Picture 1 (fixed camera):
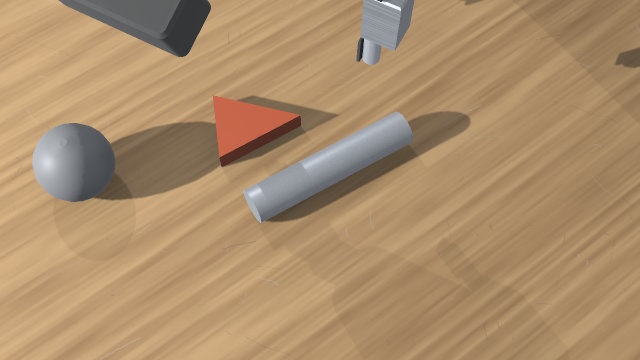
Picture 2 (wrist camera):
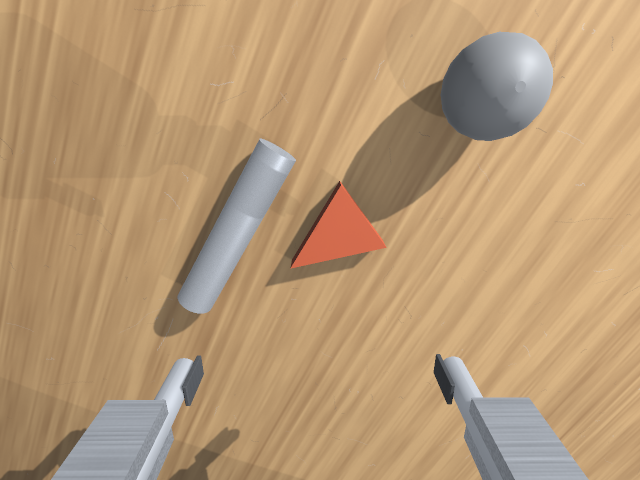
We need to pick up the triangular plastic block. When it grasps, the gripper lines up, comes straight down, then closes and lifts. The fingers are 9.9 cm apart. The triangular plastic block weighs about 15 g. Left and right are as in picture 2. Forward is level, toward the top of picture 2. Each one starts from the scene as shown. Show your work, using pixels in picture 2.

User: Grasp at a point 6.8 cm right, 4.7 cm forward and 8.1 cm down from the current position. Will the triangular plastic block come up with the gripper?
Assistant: Open fingertips: (348, 206) and (514, 205)
Their height above the table: 0.4 cm
Way in: a finger hits the triangular plastic block at (349, 218).
Answer: No.

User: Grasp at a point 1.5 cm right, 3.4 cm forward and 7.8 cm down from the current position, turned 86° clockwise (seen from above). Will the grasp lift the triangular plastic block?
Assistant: Open fingertips: (338, 143) and (346, 299)
Their height above the table: 0.6 cm
Way in: clear.
The fingers overlap it by 0.7 cm from their tips.
Width at the pads: 4.3 cm
Once gripped, the pads press on it about 5° from head-on.
Weight: about 15 g
Center of mass: (338, 231), 0.8 cm horizontally from the middle of where it's gripped
The pads can hold that.
Answer: Yes
